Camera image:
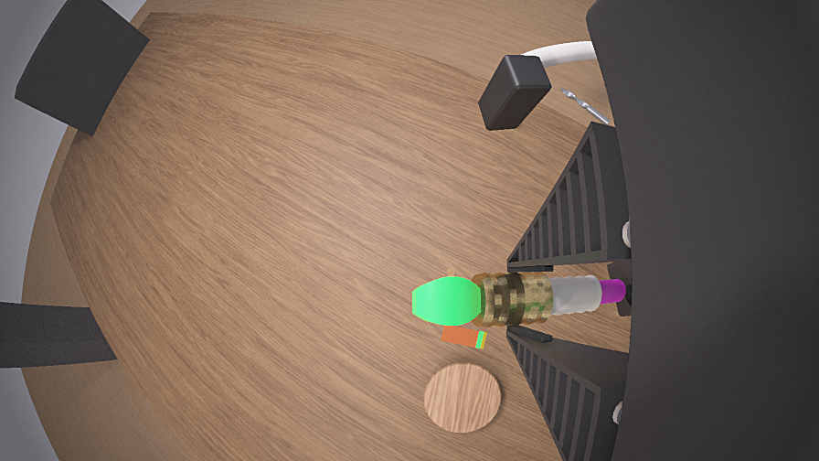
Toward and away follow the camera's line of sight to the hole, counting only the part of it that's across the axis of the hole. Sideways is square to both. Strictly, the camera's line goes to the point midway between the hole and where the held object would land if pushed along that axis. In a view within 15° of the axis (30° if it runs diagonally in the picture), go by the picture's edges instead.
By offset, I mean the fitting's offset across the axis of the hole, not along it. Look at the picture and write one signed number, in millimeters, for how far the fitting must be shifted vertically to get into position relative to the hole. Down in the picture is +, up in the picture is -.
+5 mm
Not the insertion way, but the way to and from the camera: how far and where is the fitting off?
3 mm too far from the camera
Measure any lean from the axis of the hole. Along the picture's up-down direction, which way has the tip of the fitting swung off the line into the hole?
Downward
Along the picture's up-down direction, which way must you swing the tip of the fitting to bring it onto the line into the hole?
Upward
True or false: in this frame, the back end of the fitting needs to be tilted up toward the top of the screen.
False
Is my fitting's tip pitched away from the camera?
Yes.
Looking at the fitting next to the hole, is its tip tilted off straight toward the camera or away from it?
Its tip is tilted off away from the camera.
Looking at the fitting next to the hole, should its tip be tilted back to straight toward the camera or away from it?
Its tip should be tilted back toward the camera.
